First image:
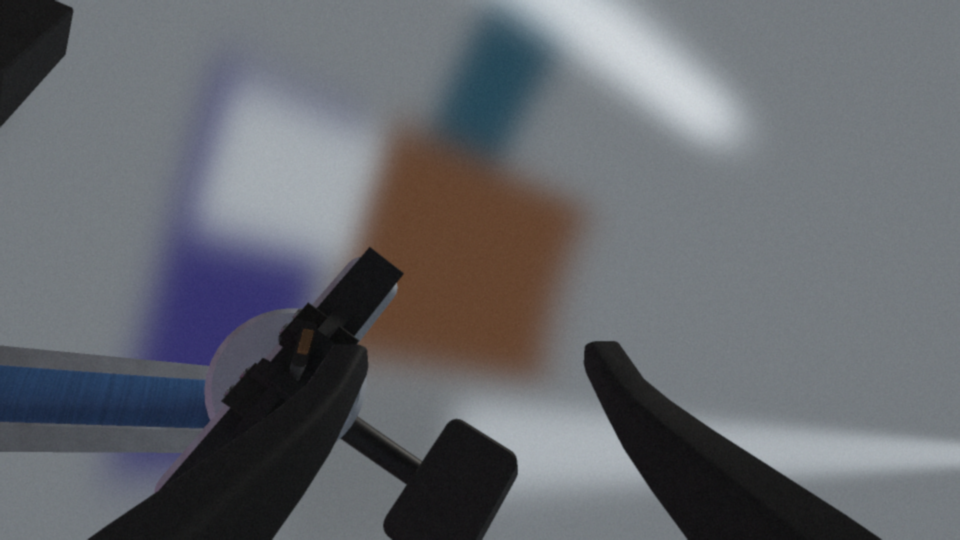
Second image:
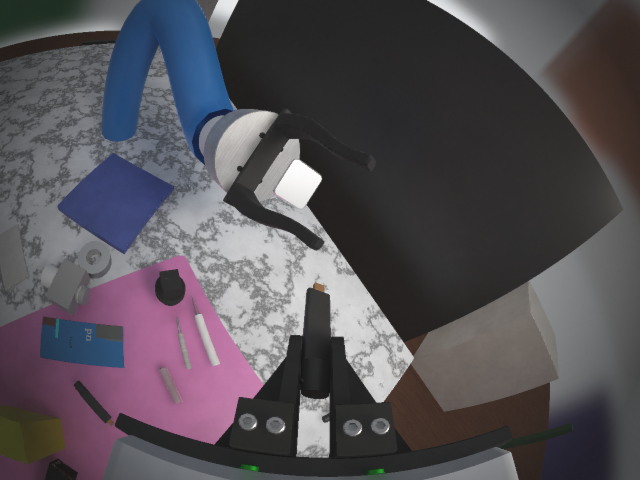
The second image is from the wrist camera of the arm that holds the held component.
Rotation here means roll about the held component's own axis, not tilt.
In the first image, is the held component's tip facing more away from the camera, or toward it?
Toward

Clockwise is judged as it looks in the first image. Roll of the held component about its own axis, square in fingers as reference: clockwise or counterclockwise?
Counterclockwise
